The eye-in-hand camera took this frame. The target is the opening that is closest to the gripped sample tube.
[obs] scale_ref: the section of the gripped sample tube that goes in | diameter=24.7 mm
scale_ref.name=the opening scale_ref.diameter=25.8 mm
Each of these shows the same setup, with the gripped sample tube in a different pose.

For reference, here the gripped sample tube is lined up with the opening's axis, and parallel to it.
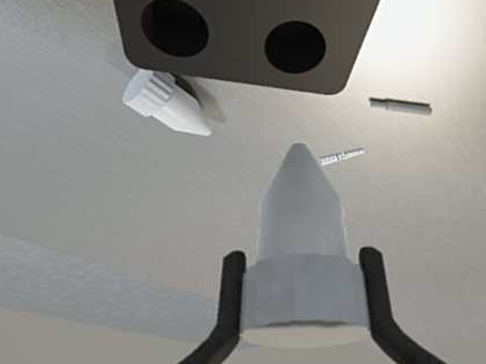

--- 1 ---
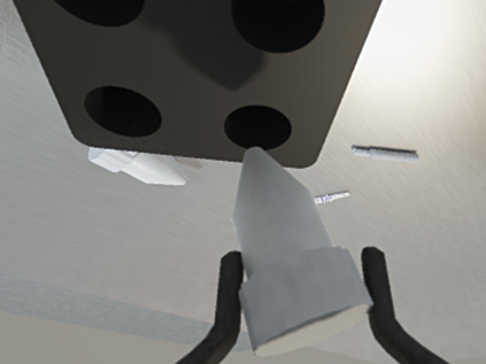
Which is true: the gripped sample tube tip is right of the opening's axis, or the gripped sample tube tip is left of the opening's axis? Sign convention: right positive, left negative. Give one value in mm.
-1.2

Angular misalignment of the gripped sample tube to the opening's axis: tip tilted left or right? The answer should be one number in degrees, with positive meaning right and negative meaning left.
-18
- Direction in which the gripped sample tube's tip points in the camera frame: [-0.33, -0.78, 0.54]

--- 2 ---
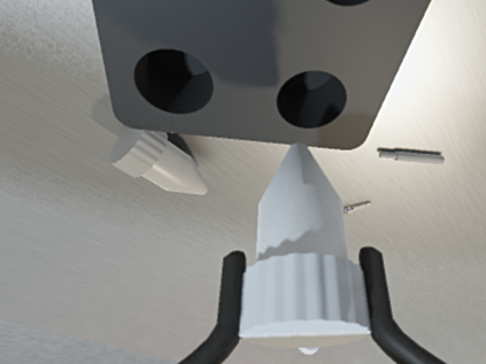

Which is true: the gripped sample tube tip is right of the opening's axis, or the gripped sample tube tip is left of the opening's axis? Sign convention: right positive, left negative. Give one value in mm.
-6.8

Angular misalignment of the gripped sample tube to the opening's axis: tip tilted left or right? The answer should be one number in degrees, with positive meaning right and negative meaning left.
4

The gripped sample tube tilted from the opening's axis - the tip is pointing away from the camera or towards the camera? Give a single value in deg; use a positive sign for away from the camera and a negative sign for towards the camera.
-7
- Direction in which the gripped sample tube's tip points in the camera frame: [-0.02, -0.81, 0.58]
